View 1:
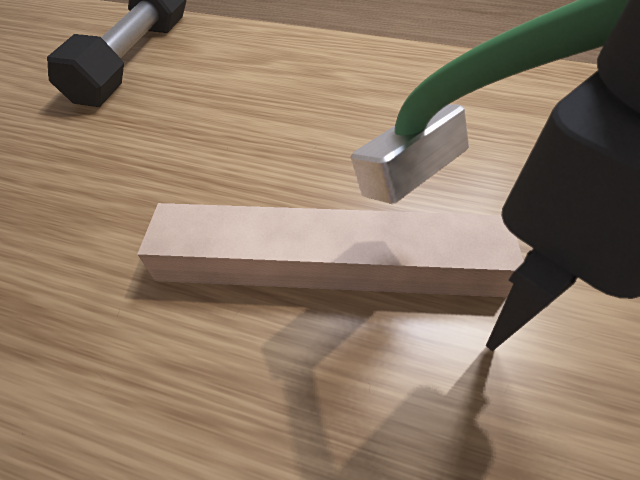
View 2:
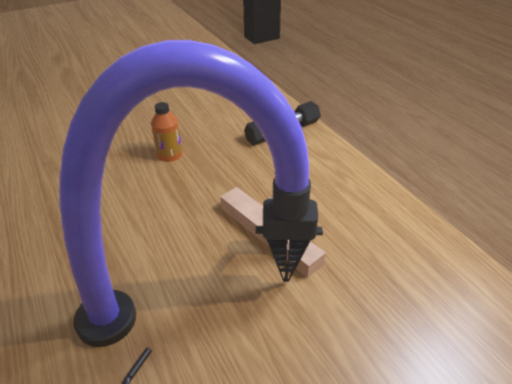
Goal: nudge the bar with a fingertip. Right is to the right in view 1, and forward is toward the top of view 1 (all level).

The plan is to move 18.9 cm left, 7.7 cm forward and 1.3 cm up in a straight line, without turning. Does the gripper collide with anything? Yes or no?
Yes
